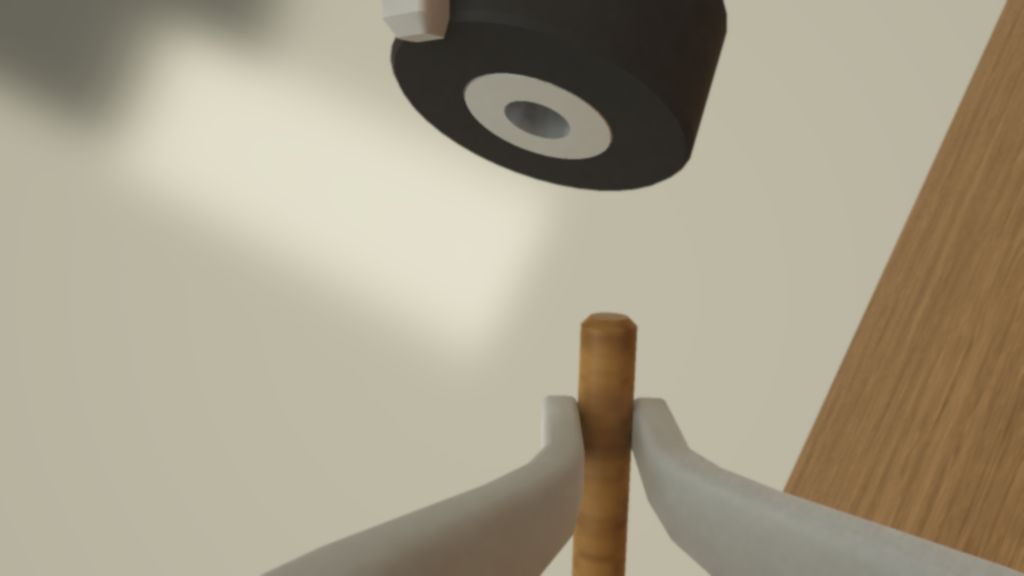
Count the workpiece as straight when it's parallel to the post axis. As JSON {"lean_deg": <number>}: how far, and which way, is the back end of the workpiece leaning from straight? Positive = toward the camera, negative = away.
{"lean_deg": -24}
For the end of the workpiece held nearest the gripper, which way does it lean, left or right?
right
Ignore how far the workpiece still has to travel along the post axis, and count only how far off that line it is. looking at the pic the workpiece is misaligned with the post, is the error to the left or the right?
to the left
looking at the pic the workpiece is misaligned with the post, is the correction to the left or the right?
to the right
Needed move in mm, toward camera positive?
7.2 mm
